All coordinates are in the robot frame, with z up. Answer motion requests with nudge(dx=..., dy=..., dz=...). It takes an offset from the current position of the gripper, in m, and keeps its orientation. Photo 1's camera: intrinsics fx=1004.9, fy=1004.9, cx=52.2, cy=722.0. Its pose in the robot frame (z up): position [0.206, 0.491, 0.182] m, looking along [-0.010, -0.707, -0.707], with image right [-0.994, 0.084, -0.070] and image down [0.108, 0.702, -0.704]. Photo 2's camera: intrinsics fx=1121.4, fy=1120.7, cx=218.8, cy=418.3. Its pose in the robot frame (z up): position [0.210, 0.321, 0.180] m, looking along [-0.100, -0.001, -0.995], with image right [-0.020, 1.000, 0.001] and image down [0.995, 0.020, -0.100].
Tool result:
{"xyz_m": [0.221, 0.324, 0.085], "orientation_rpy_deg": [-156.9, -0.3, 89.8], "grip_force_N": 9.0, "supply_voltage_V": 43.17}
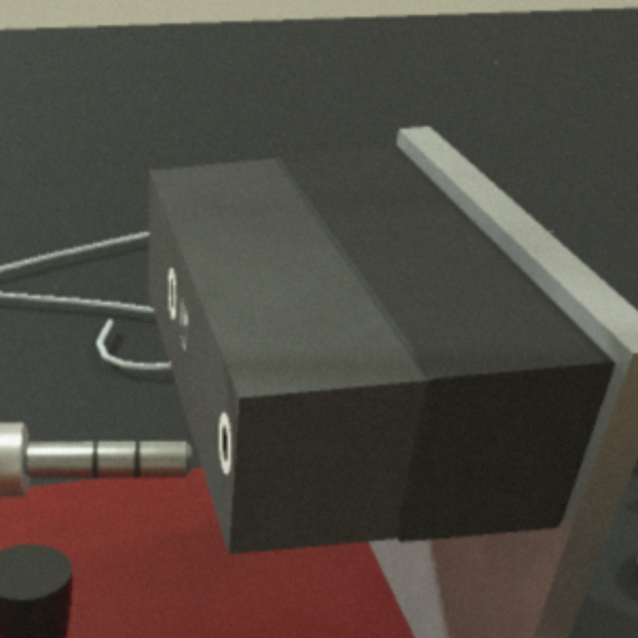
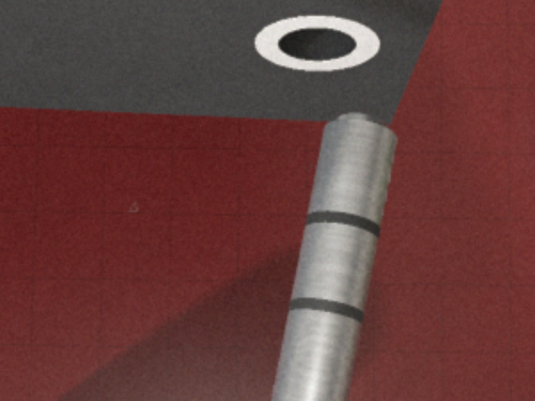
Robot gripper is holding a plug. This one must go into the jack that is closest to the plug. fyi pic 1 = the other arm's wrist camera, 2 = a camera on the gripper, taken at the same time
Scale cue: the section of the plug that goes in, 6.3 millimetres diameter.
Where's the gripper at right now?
[0.221, 0.324, 0.085]
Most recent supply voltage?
43.17 V
